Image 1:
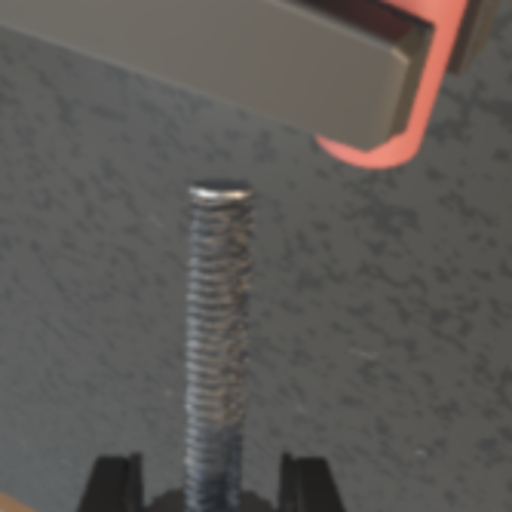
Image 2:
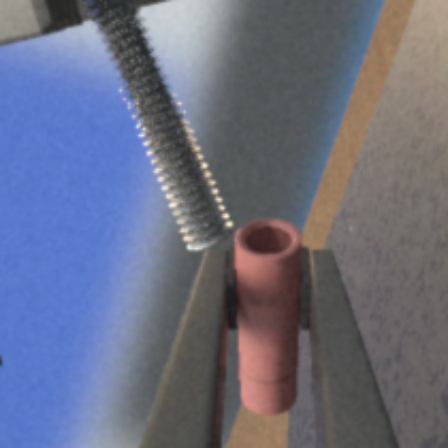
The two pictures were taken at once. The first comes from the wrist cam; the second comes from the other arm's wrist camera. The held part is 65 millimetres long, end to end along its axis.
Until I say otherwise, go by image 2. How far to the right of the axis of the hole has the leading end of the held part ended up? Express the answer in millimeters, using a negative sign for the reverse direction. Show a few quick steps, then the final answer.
Tip at (211, 240), hole at (268, 236)
Gap along the axis ≈ 10.9 mm
Pushed straight in, it lands at (214, 280)
Its miss has a component of 55.7 px to the left
Scale that way ≈ 4.55 px/mm
Offset = 55.7 / 4.55 = 12.2 mm
So: -12.2

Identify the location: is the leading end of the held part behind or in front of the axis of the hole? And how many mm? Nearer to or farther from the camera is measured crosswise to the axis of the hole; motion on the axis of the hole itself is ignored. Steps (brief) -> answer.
Image 2: tip at (211, 240), hole at (268, 236)
Image 1: tip at (222, 185), hole at (365, 133)
Let g be the gap along the axis, d the offset away from image 2's camera, and s the offset to the right in image 2
s ≈ -12.2 mm
In image 2 it looks -0.6 mm out along the axis: 0.79 g + 0.61 d + 0.03 s = -0.6
In image 1 it looks -18.3 mm across the axis (right is positive): 0.92 d + 0.39 s = -18.3
Solving: g = 11.1 mm, d = -14.7 mm
So: in front, 14.7 mm

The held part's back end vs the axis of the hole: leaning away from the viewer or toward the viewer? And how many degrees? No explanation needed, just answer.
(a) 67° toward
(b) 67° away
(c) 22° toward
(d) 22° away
d

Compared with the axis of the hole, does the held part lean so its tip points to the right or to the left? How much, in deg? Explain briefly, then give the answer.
Tip at (211, 240)
30 mm back along its center line: (152, 100)
If it were straight, that would be at (203, 106)
The difference has a component of 55.6 px to the left
At about 5.44 px/mm, that's 55.6 / 5.44 = 10.2 mm
Its back end leans asin(10.2 / 30) = 20° that way, so its tip points to the right
So: right, 20°
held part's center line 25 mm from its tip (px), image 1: (217, 344)
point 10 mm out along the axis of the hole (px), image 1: (350, 188)
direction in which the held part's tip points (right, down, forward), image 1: [0.03, -0.91, -0.41]
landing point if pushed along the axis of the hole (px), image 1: (231, 124)

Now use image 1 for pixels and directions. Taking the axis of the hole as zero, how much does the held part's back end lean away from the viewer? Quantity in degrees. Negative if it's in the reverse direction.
-28

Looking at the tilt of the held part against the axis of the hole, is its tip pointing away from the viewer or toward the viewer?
away
